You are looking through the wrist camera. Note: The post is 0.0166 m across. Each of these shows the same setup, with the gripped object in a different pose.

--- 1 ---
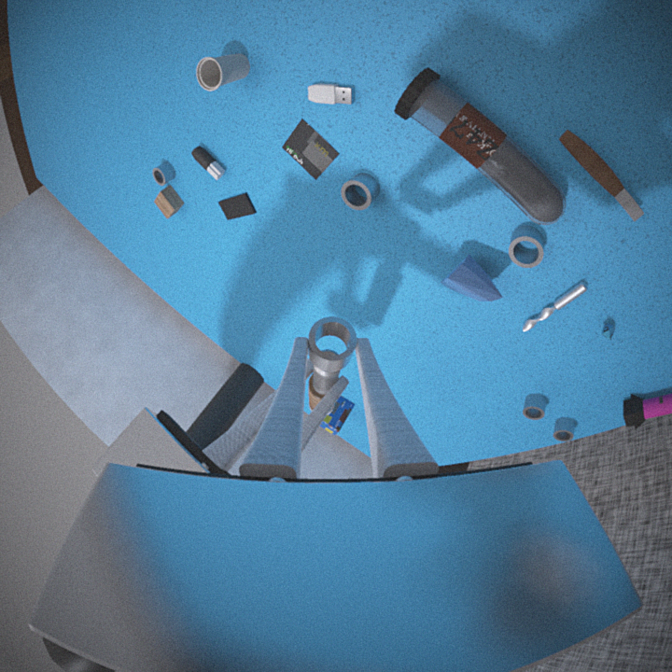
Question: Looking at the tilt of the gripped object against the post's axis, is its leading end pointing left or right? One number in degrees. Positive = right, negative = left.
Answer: -1
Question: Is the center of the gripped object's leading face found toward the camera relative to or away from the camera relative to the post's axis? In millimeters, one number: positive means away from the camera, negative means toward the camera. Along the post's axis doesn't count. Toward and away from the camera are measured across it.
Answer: 3

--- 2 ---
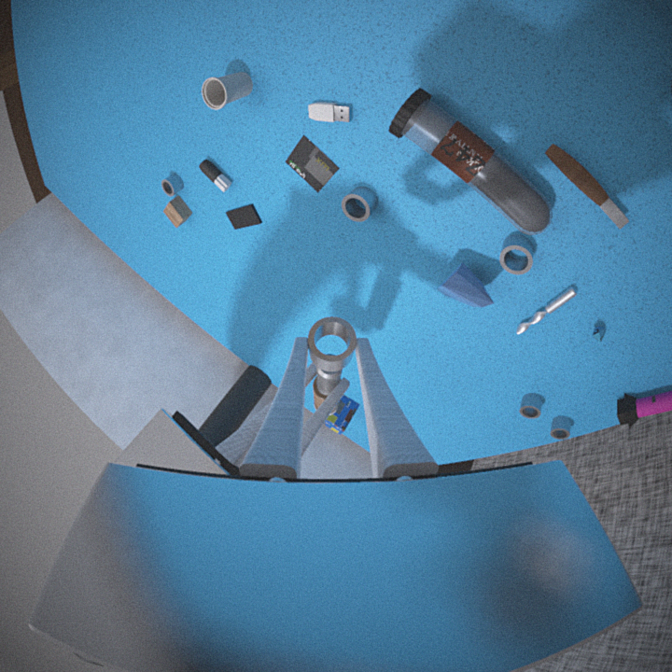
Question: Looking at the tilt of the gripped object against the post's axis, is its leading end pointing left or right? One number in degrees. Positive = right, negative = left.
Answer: 0
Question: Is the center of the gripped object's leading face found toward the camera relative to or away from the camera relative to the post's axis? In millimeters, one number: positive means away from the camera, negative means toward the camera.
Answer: 0
